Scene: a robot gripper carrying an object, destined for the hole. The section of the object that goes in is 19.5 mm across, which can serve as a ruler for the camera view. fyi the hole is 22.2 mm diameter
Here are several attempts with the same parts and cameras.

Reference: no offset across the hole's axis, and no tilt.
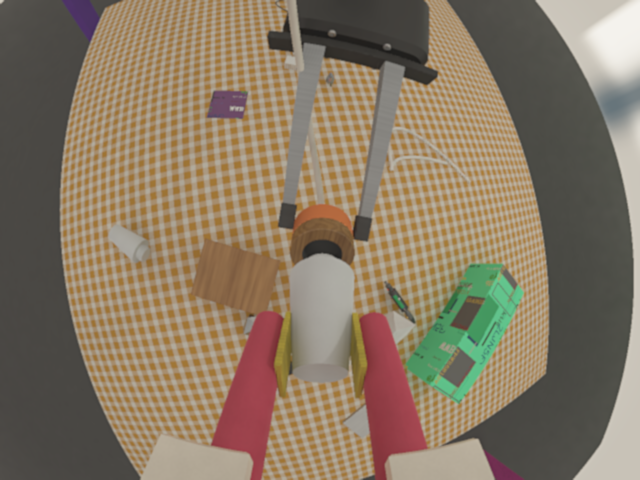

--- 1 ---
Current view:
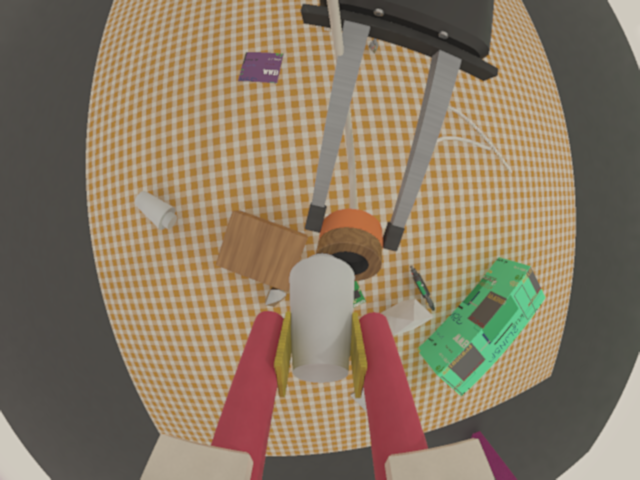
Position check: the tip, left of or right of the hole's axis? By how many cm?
Left, 1.3 cm
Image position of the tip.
(322,266)
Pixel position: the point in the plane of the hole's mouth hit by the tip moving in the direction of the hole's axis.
(323,260)
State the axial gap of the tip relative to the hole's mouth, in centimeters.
0.4 cm

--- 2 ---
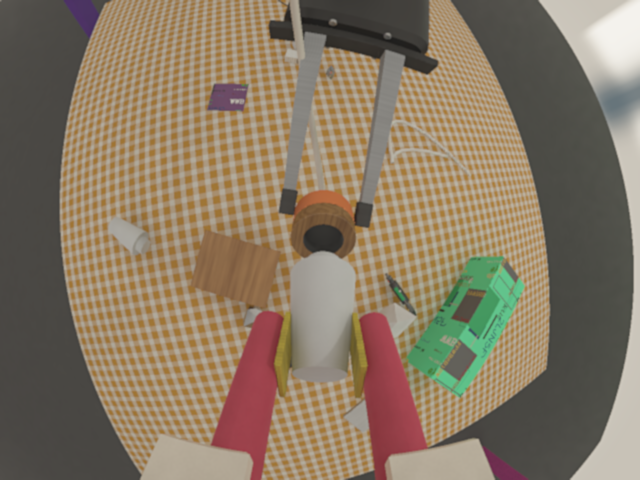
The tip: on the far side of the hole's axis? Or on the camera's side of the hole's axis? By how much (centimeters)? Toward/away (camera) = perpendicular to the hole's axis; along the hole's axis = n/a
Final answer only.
Far side, 0.5 cm
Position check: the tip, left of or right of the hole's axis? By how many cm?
0.0 cm
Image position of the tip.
(323,264)
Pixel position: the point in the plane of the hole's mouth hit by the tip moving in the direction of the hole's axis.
(323,246)
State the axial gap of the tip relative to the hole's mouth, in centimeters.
1.3 cm

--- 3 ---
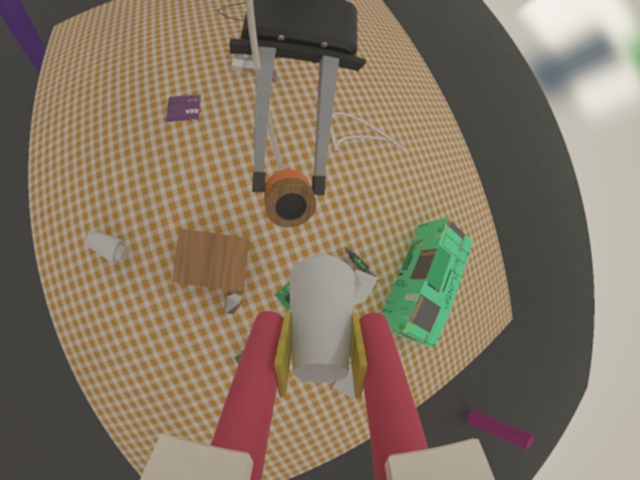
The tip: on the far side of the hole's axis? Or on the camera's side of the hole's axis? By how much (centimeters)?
Far side, 0.2 cm
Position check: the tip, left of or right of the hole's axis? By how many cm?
Right, 0.9 cm
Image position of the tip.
(322,266)
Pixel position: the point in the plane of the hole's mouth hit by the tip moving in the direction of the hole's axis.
(303,206)
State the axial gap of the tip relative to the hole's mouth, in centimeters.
5.9 cm

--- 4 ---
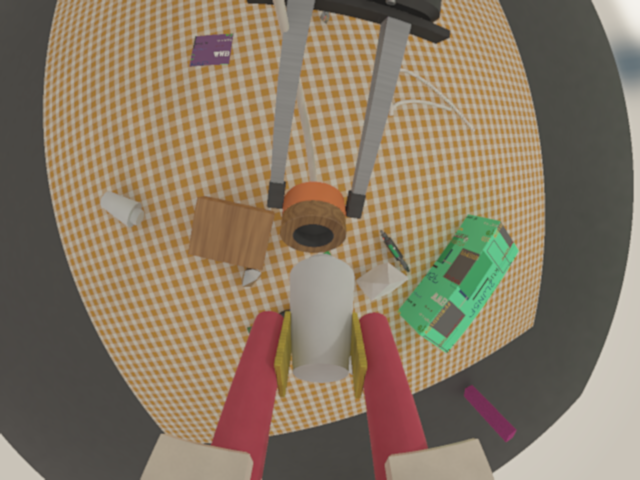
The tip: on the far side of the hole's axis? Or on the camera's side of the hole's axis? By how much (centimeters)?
Far side, 0.5 cm
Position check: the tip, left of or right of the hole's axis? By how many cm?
Right, 0.5 cm
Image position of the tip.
(322,266)
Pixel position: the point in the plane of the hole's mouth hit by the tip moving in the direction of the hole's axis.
(322,241)
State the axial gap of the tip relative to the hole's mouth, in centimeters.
1.5 cm

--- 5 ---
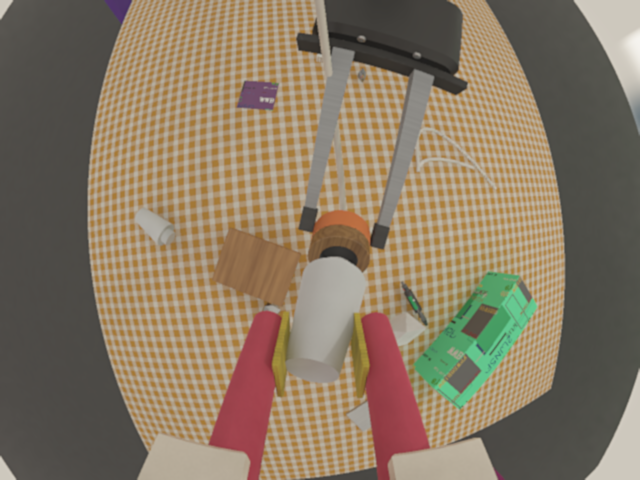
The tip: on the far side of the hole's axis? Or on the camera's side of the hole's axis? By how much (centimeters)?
Camera's side, 0.5 cm
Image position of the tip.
(336,270)
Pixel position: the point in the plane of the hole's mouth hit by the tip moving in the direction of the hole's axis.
(338,253)
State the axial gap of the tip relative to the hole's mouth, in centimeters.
1.2 cm
